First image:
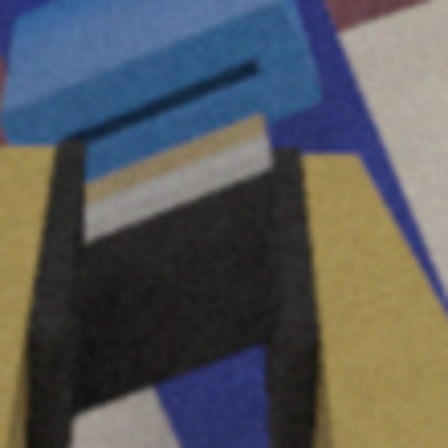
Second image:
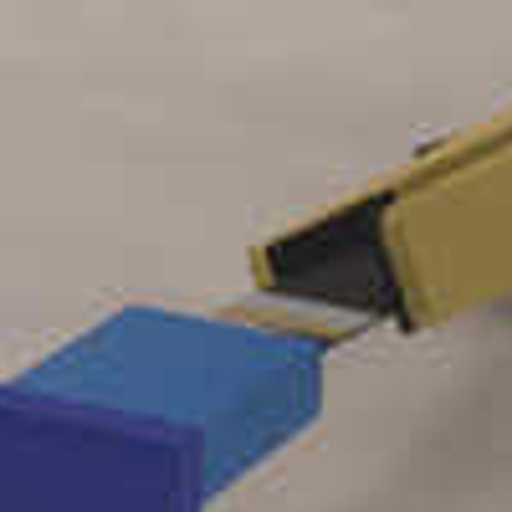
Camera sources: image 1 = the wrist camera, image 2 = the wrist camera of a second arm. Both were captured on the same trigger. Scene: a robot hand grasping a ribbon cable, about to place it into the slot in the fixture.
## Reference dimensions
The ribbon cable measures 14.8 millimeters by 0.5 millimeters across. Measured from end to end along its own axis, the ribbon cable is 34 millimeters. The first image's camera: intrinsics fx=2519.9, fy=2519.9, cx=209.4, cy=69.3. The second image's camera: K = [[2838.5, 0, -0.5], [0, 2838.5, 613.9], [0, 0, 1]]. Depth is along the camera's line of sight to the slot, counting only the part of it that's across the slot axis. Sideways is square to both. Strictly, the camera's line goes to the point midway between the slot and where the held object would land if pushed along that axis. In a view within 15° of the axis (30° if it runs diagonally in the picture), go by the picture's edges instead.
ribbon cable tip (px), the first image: (164, 155)
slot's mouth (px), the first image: (160, 108)
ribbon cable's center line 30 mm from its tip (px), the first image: (176, 343)
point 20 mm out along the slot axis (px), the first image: (165, 189)
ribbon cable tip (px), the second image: (272, 326)
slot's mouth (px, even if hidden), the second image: (223, 360)
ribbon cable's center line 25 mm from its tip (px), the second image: (375, 274)
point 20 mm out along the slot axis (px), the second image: (307, 301)
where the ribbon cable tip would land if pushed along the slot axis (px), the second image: (222, 361)
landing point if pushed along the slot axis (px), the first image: (161, 110)
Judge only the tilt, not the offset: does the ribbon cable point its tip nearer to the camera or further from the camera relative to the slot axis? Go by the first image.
nearer
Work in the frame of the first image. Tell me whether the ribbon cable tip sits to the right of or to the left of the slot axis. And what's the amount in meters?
right, 0.0001 m
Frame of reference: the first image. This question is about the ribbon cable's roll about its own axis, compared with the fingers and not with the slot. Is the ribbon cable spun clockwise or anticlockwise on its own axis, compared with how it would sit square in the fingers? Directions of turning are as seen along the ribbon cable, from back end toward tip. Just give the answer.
anticlockwise
